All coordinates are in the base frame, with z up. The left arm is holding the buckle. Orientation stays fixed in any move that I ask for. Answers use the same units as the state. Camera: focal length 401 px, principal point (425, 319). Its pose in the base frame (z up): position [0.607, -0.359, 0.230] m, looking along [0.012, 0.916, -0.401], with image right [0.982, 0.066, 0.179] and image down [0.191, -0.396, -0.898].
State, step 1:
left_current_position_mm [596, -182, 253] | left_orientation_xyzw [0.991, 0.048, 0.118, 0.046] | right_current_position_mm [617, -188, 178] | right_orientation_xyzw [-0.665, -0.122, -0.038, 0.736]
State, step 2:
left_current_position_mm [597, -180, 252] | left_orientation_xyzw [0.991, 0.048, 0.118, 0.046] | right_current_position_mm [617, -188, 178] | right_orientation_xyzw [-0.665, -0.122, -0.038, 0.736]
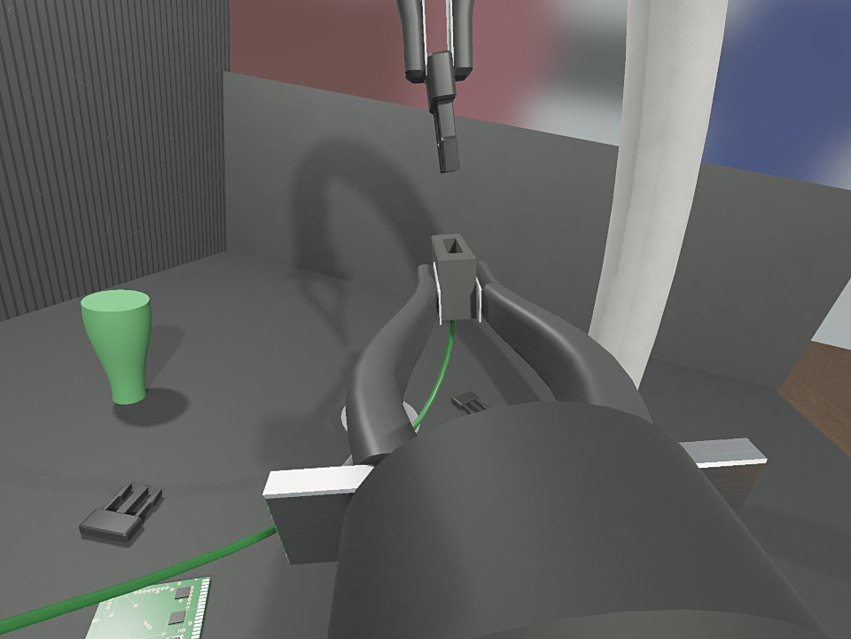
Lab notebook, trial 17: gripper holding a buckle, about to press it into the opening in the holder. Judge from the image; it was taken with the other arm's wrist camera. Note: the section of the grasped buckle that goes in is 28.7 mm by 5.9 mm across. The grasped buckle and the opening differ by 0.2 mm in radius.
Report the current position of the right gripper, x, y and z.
[617, -188, 178]
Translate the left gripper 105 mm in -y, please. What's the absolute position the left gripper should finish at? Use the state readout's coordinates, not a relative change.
[597, -285, 252]
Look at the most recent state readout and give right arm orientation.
[-0.665, -0.122, -0.038, 0.736]
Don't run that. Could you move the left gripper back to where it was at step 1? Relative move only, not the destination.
[-1, -2, 1]
